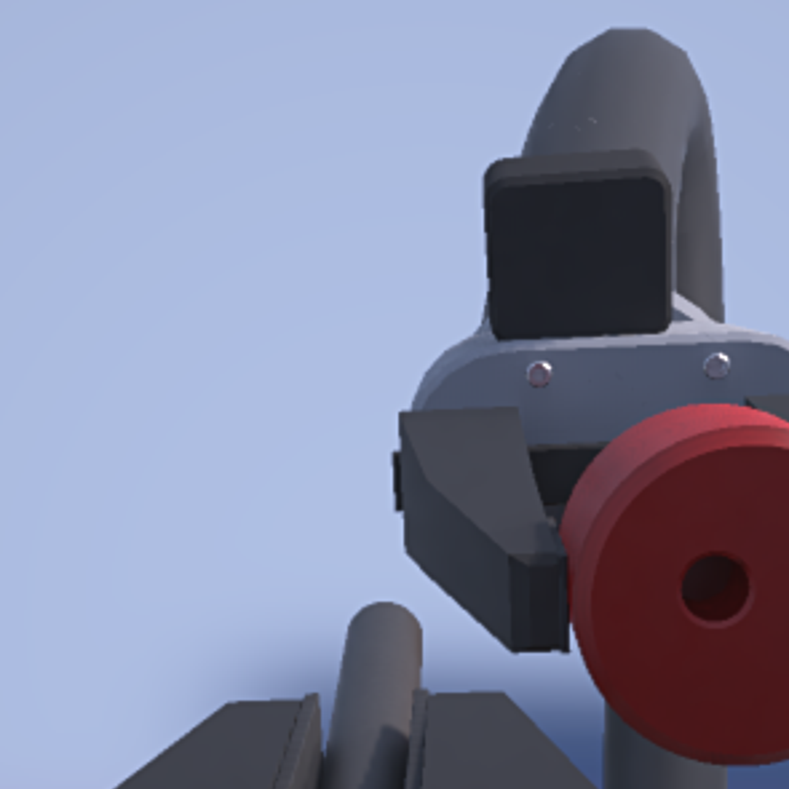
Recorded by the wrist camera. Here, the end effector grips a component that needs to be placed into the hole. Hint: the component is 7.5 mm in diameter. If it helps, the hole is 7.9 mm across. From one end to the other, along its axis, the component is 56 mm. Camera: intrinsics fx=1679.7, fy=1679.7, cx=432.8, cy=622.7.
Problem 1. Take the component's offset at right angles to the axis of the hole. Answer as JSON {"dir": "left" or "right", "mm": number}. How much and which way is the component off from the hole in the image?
{"dir": "left", "mm": 37.1}

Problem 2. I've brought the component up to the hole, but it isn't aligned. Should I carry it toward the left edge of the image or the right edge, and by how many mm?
The right edge, 37.1 mm

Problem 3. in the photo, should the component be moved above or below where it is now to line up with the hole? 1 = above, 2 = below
2

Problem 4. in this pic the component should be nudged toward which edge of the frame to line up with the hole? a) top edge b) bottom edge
b

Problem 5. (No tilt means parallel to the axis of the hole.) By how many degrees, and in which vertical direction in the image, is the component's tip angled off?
5.7° up
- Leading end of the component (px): (384, 638)
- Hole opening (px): (716, 589)
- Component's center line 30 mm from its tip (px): (371, 754)
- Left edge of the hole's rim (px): (682, 589)
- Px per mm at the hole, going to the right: 8.7
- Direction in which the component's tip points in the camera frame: [0.01, -0.31, 0.95]
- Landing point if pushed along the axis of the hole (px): (395, 581)
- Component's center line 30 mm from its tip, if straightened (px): (370, 720)
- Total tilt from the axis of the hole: 5.7 degrees
